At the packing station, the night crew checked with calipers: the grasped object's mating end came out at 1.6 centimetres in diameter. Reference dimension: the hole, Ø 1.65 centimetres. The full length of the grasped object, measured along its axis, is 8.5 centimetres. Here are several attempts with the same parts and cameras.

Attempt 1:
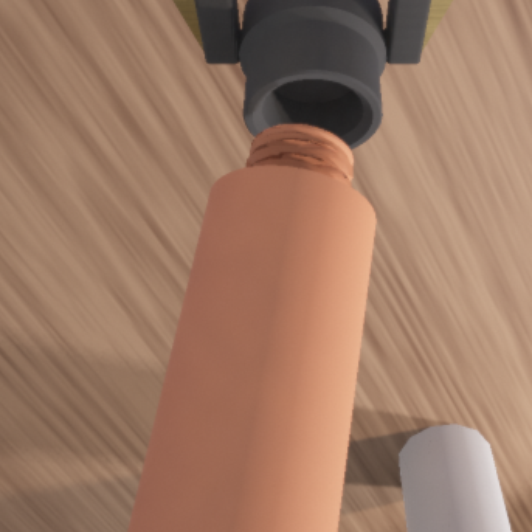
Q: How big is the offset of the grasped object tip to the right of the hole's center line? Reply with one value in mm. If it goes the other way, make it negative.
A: -1.5
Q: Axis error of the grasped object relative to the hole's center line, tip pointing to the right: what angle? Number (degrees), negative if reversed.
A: 8
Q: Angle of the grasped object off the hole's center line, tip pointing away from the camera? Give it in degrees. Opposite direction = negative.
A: -1
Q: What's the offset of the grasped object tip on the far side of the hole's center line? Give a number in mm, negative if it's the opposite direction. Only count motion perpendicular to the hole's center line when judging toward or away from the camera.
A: -2.6

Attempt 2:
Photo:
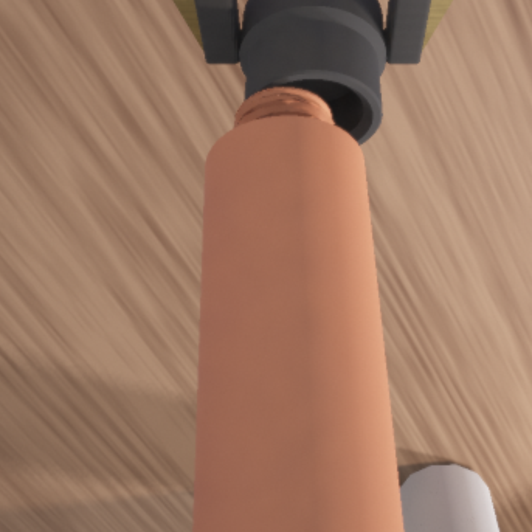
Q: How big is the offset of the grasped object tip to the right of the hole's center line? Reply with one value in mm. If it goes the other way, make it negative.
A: -4.7
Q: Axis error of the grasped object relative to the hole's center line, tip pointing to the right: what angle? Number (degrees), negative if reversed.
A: -3
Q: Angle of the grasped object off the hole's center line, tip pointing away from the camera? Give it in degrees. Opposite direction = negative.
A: 5
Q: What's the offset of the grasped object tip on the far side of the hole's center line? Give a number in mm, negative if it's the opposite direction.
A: -0.7

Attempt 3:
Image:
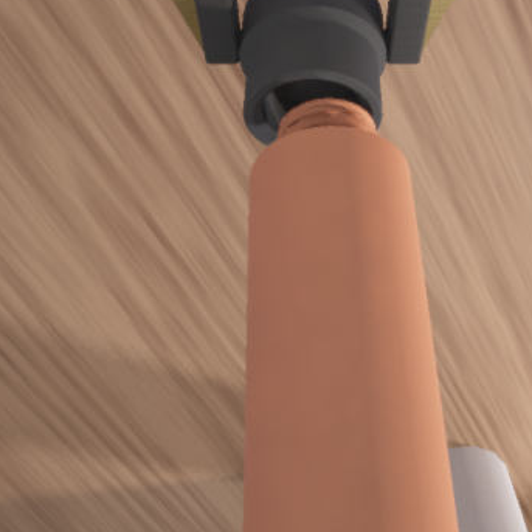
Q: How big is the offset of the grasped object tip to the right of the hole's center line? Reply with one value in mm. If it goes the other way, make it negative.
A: 2.2
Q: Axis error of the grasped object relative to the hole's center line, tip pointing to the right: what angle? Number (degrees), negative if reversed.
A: -2
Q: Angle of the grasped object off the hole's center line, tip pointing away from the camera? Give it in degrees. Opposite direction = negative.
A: 7
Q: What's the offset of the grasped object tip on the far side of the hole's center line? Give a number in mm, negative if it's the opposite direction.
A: -0.2

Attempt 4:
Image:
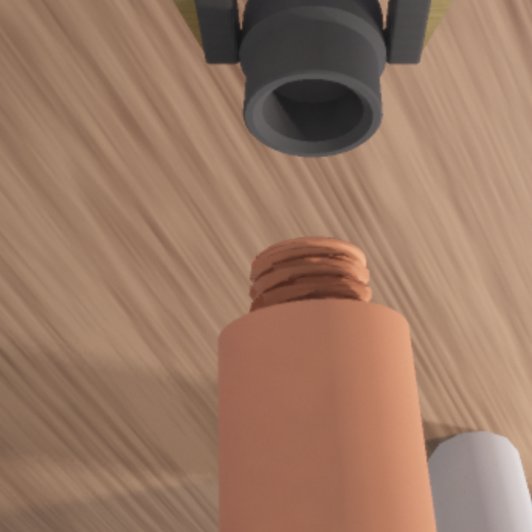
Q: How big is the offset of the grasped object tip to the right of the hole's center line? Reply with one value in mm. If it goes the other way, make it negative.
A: -0.6
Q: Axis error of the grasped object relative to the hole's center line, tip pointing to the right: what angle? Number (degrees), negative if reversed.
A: -4
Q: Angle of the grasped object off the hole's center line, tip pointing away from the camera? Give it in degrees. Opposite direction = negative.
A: 0
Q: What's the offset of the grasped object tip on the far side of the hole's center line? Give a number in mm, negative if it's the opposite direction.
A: -1.9
